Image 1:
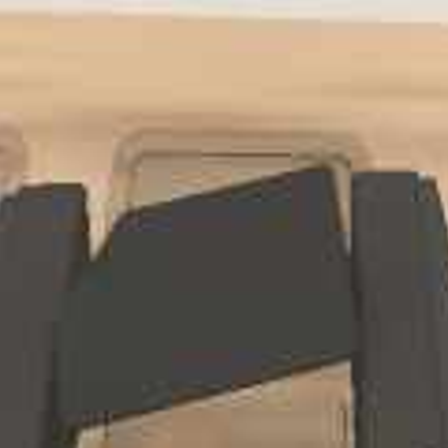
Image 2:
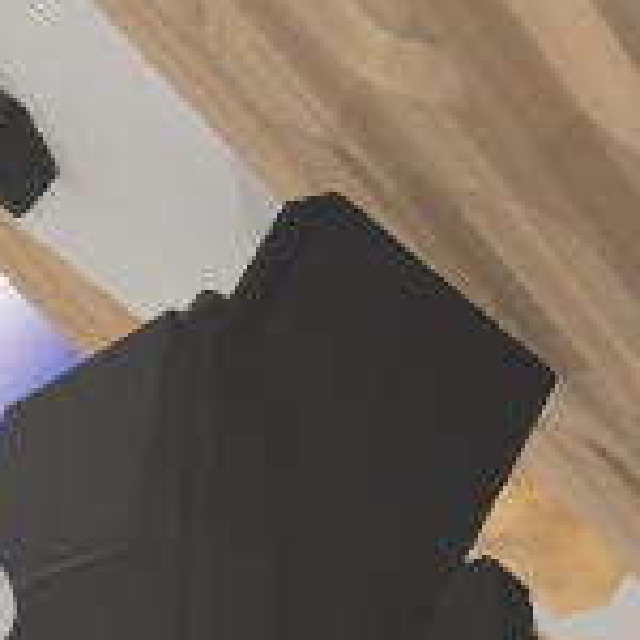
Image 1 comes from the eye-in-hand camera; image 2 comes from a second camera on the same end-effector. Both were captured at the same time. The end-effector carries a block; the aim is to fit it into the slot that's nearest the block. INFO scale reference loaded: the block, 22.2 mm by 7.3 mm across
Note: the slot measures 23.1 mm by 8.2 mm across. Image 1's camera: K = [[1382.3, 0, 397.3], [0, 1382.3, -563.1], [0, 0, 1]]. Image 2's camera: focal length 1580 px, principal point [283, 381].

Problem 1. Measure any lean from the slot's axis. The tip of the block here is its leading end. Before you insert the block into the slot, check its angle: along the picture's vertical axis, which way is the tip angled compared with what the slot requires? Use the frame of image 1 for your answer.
Up
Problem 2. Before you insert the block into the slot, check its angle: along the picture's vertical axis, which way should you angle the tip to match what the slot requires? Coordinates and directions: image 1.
Down
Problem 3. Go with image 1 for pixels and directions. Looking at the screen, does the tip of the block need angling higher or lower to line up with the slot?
Lower
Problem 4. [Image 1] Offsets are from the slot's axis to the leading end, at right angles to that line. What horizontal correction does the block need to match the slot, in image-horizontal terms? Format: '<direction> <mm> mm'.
right 0.9 mm
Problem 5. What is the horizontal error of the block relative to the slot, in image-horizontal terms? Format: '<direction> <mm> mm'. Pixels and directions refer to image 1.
left 0.9 mm
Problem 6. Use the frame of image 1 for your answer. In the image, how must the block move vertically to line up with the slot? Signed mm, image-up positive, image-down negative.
+2.7 mm
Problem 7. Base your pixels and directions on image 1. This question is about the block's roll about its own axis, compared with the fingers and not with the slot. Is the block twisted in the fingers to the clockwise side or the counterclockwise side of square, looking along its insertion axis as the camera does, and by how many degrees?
the counterclockwise side, 10 degrees
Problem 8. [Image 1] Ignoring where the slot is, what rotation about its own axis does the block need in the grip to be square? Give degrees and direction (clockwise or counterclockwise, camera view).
10° clockwise
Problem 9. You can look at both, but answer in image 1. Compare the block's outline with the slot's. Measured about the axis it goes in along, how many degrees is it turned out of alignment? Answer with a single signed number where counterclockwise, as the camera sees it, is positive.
+13 degrees
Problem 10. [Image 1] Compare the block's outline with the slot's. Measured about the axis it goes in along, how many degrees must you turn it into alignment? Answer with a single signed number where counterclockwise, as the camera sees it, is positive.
-13 degrees
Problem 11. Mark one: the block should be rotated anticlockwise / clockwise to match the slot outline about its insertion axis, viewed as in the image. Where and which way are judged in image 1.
clockwise
